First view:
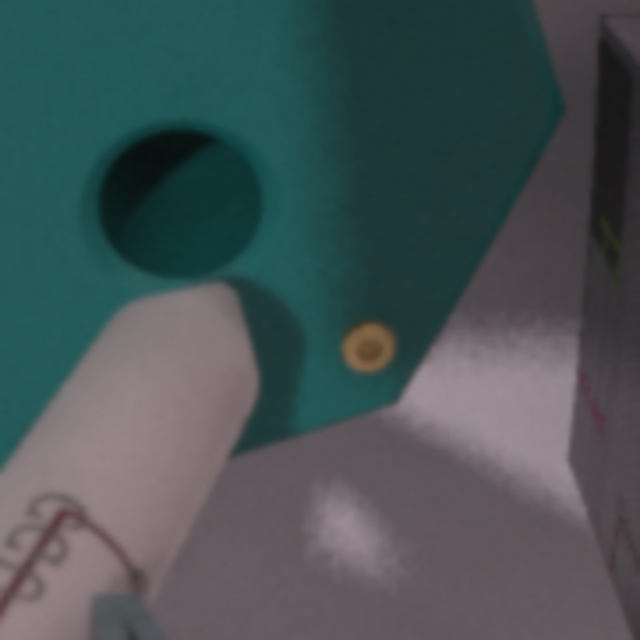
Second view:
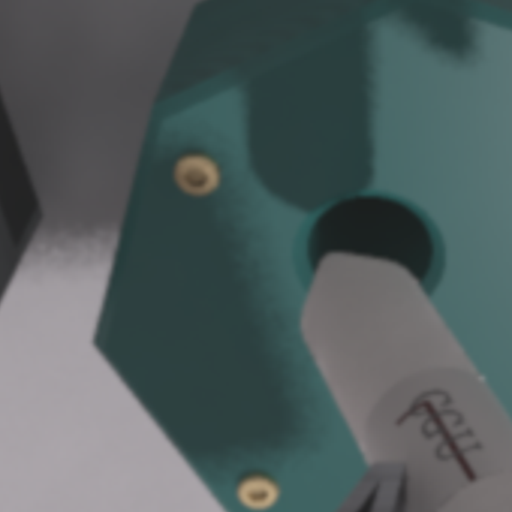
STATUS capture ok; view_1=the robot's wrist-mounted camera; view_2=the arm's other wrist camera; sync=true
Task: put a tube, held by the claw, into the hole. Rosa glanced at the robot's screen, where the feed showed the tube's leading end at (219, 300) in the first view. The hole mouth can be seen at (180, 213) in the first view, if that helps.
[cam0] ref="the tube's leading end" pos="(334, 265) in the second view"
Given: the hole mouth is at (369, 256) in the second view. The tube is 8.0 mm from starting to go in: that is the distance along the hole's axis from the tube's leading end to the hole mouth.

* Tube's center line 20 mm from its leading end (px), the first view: (138, 433)
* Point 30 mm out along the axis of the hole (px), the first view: (191, 411)
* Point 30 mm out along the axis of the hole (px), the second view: (355, 412)
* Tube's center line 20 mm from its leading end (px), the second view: (388, 357)
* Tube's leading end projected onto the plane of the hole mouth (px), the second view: (338, 229)
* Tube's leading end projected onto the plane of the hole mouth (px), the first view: (214, 254)
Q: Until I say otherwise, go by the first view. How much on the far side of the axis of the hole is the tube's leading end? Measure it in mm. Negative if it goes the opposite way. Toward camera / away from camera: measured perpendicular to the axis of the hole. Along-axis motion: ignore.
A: 4.1
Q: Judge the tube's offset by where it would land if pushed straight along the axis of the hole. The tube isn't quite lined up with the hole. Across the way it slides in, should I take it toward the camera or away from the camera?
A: toward
